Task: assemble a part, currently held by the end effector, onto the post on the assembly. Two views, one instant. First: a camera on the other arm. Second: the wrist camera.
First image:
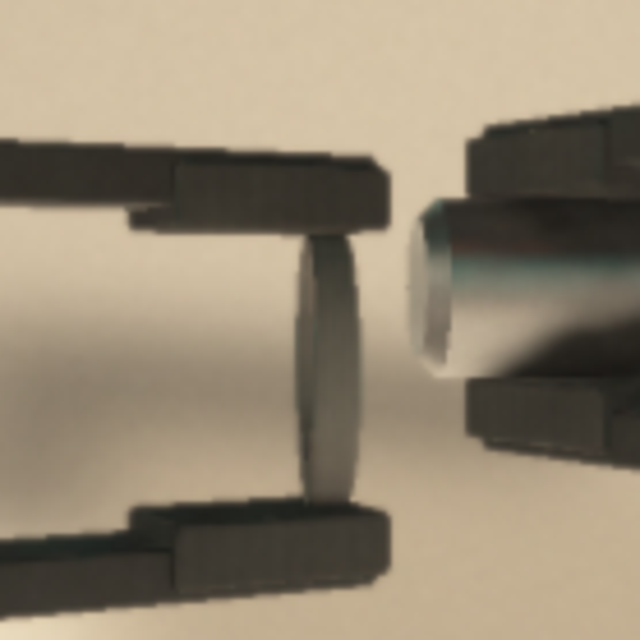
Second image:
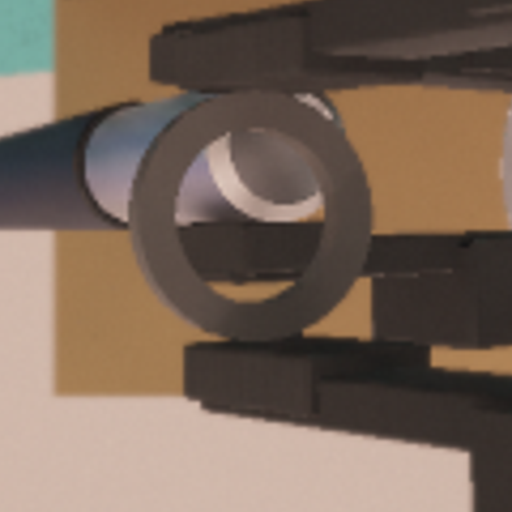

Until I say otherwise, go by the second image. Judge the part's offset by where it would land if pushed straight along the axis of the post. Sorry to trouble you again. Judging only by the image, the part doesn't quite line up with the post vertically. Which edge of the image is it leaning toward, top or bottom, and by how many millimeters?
Bottom, 8 mm

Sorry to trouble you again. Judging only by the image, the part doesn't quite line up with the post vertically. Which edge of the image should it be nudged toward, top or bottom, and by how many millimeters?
Top, 8 mm

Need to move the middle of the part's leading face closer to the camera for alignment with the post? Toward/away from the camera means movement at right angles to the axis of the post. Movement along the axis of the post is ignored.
no

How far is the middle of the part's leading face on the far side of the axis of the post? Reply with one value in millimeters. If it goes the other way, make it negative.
-8
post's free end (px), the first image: (416, 287)
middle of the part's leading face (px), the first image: (346, 368)
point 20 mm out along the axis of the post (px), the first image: (210, 287)
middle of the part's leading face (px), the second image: (245, 216)
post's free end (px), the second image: (284, 145)
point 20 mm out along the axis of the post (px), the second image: (356, 135)
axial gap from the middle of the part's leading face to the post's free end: 6 mm
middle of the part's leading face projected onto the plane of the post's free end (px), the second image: (227, 216)
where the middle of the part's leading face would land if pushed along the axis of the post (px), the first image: (405, 367)
